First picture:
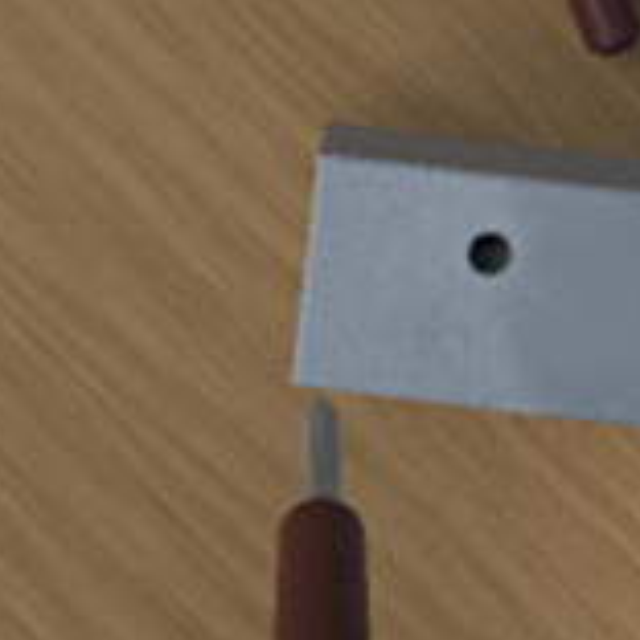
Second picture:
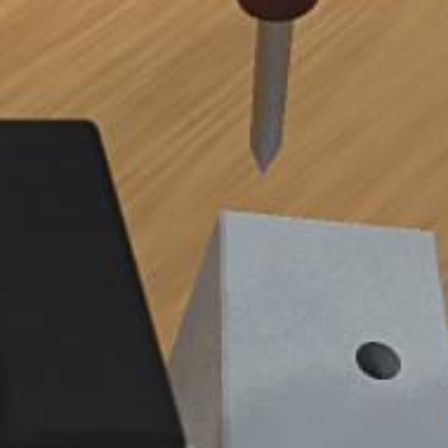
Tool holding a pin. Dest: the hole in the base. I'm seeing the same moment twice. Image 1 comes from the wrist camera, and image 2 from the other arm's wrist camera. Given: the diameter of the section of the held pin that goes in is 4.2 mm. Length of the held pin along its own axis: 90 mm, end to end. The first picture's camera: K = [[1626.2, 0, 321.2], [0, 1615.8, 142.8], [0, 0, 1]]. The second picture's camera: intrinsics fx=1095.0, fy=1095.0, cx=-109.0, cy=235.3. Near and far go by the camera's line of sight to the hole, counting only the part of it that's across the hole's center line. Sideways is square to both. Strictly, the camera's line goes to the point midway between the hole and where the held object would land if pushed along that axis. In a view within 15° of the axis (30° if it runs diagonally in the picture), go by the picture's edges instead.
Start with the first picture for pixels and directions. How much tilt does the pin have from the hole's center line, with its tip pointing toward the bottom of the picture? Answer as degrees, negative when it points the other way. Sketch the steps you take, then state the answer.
Tip at (321, 396)
50 mm back along its center line: (321, 620)
If it were straight, that would be at (310, 530)
The difference has a component of 93.4 px toward the bottom of the picture
At about 10.18 px/mm, that's 93.4 / 10.18 = 9.2 mm
Its rear end leans asin(9.2 / 50) = 11° that way, so its tip points toward the top of the picture
So: -11

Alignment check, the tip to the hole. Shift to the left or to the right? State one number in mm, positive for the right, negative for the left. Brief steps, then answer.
Tip at (321, 396), hole at (489, 253)
Gap along the axis ≈ 14.5 mm
Pushed straight in, it lands at (324, 369)
Its miss has a component of 165.3 px to the left
Scale that way ≈ 7.53 px/mm
Offset = 165.3 / 7.53 = 22.0 mm
So: 22.0

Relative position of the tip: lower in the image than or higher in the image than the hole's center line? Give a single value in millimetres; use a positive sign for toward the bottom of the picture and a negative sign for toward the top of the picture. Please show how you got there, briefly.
Tip at (321, 396), hole at (489, 253)
Gap along the axis ≈ 14.5 mm
Pushed straight in, it lands at (324, 369)
Its miss has a component of 116.0 px toward the bottom of the picture
Scale that way ≈ 7.37 px/mm
Offset = 116.0 / 7.37 = 15.7 mm
So: 15.7
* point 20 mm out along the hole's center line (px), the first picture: (503, 281)
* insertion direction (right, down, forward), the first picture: [0.02, -0.10, 0.99]
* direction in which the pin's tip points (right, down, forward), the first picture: [0.00, -0.28, 0.96]
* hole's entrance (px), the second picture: (378, 360)
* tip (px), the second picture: (263, 171)
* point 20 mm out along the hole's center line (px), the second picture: (430, 282)
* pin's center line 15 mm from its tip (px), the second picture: (268, 101)
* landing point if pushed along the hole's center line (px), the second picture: (240, 230)

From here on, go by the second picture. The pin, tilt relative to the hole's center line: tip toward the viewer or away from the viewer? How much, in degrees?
6 deg away

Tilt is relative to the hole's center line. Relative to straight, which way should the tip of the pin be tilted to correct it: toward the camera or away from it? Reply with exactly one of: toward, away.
toward
